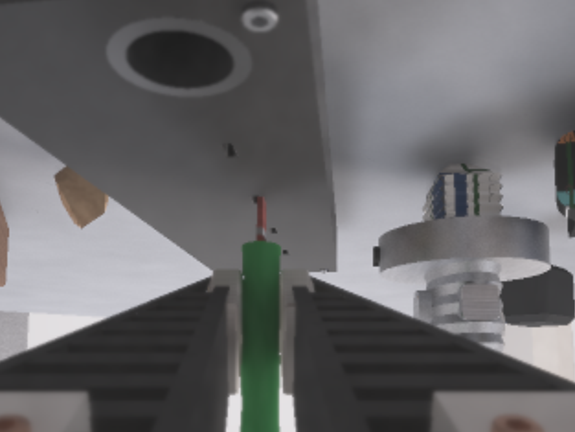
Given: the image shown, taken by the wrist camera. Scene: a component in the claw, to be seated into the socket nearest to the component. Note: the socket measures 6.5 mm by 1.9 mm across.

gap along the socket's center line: 1.0 mm
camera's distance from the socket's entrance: 14.1 cm
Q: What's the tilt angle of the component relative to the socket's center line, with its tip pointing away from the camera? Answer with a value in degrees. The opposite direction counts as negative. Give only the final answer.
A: 0
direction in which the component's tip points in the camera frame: [0.01, -0.99, 0.12]
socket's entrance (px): (256, 199)
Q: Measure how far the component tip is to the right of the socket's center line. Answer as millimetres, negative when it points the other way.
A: 1.4
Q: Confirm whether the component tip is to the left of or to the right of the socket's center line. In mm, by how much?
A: right, 1.4 mm
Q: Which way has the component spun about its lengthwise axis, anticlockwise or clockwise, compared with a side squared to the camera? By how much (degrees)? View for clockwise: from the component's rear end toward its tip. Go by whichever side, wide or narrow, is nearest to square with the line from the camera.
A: Unclear from this view: probably between 9° clockwise and 26° anticlockwise. A closer look or another angle would help.
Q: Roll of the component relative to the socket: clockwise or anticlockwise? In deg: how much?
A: Hard to tell from this view: probably between 11° clockwise and 24° anticlockwise. A closer look or another angle would help.
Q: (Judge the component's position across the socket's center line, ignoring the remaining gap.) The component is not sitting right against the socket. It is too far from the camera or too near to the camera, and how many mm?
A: Too near to the camera, by 3.0 mm.
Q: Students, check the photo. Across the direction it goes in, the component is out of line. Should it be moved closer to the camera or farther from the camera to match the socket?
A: Farther
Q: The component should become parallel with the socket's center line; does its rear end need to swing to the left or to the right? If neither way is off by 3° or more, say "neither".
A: neither
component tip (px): (261, 200)
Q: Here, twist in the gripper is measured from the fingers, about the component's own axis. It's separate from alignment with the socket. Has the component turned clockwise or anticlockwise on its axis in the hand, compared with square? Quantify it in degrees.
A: Hard to tell from this view: somewhere between 0° and 34° anticlockwise. I'd look again from closer, or from another side.
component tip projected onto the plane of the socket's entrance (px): (261, 196)
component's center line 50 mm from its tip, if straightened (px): (260, 411)
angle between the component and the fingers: 65°
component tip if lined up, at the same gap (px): (256, 203)
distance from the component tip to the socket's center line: 3.3 mm
